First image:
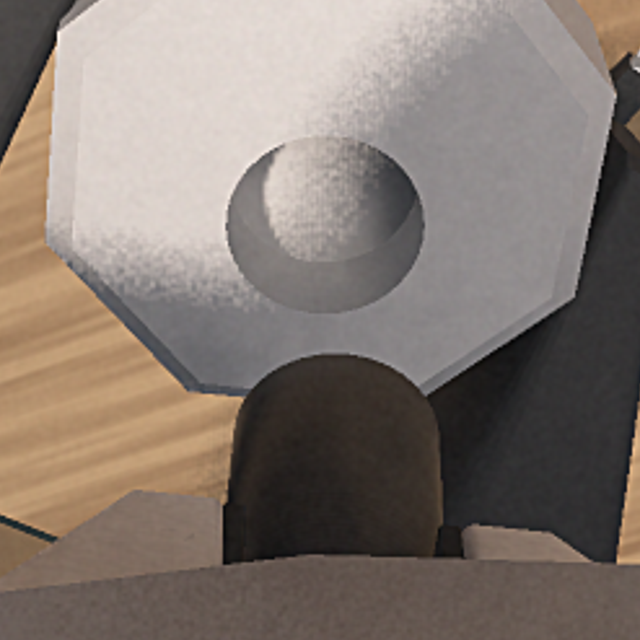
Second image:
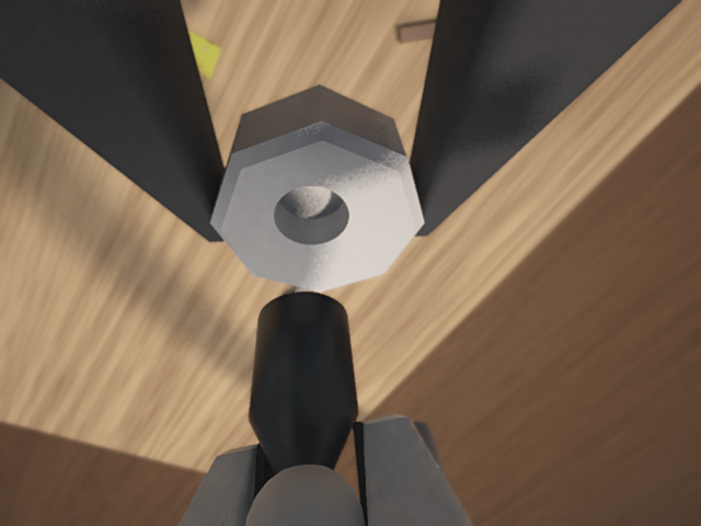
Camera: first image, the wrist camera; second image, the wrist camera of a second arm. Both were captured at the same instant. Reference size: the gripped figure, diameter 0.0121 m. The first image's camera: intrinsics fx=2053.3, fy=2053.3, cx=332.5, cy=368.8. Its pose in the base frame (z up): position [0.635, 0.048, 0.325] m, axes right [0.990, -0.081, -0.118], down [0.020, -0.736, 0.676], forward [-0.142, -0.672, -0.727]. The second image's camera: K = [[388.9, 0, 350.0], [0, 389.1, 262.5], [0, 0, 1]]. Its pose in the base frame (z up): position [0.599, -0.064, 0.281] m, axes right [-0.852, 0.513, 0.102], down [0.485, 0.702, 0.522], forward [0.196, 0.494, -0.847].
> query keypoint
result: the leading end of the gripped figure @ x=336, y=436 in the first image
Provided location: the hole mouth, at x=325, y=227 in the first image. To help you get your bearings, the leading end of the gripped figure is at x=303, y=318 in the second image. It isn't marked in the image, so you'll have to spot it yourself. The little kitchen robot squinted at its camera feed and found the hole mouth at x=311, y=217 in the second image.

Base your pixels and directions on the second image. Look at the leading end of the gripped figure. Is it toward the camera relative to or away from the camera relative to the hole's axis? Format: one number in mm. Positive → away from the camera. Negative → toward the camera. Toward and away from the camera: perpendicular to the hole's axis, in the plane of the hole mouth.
-2
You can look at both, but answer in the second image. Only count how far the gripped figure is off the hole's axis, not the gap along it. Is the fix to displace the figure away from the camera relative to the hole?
Yes
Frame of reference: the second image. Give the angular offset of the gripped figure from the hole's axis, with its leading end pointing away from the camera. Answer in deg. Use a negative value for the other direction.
2
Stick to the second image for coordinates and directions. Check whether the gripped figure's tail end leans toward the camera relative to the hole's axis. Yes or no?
Yes
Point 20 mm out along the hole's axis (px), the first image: x=328, y=376
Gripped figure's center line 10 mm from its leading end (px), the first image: x=333, y=538
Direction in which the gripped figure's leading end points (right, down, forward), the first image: [0.02, -0.53, 0.85]
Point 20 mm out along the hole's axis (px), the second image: x=313, y=305
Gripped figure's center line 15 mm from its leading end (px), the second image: x=304, y=428
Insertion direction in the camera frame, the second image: [-0.08, -0.72, 0.69]
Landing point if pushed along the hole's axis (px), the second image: x=303, y=210
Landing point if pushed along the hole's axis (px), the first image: x=331, y=254
